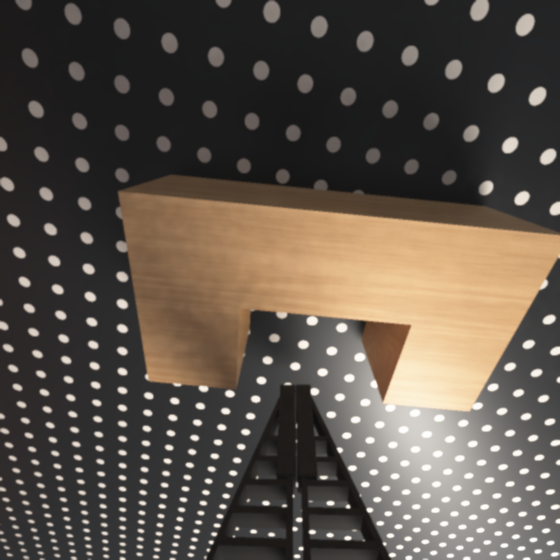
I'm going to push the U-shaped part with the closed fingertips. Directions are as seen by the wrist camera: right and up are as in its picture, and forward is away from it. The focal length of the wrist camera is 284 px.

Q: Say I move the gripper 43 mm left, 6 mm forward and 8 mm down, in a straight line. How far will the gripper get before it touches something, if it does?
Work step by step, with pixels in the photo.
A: Path of the gripper's tip: [295, 392] to [196, 406]
Height above the table: 11 mm to 11 mm
Nothing is in the way.
Answer: All the way

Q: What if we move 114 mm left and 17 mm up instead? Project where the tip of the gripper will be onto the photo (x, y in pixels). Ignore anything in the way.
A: [21, 350]
